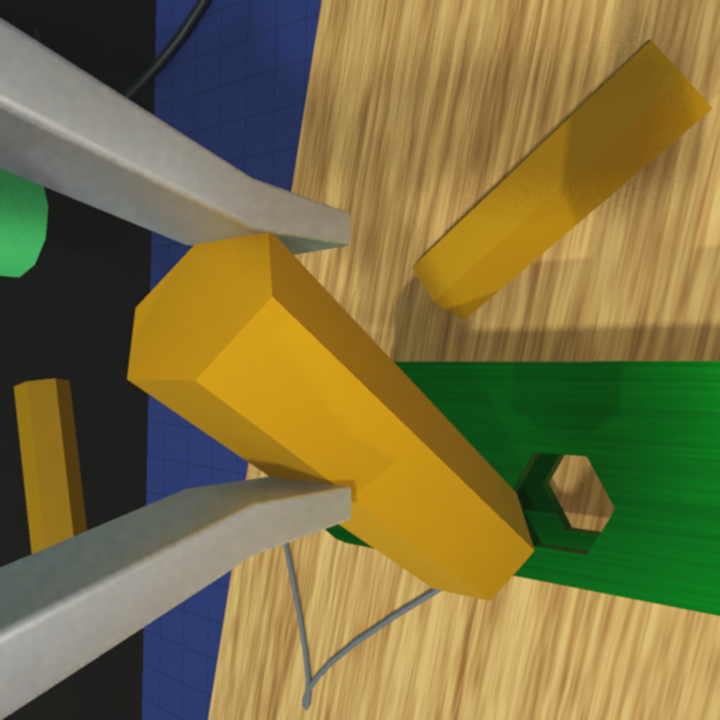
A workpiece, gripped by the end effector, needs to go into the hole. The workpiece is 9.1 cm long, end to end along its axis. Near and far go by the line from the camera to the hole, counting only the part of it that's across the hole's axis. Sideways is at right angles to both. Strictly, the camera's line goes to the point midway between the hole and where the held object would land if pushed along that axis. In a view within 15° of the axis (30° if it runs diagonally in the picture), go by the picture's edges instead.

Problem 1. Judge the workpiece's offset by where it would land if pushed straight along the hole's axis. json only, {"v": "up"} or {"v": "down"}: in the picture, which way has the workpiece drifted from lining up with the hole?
{"v": "down"}
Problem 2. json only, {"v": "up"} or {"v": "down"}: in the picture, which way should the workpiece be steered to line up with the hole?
{"v": "up"}
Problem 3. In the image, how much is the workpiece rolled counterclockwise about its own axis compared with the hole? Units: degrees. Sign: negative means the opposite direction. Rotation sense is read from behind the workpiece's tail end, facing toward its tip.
0
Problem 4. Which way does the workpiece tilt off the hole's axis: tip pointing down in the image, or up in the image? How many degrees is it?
28° down
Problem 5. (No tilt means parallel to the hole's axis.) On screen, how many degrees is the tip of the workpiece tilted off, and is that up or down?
28°, down
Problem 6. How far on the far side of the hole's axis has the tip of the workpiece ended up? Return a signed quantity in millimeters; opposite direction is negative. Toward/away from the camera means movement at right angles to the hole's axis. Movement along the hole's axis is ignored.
6.1
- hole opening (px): (559, 502)
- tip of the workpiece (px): (475, 540)
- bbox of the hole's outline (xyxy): [511, 452, 611, 553]
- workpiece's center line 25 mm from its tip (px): (423, 496)
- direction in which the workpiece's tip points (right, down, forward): [0.52, 0.52, 0.67]
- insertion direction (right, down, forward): [0.61, 0.00, 0.79]
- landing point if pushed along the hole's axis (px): (540, 514)
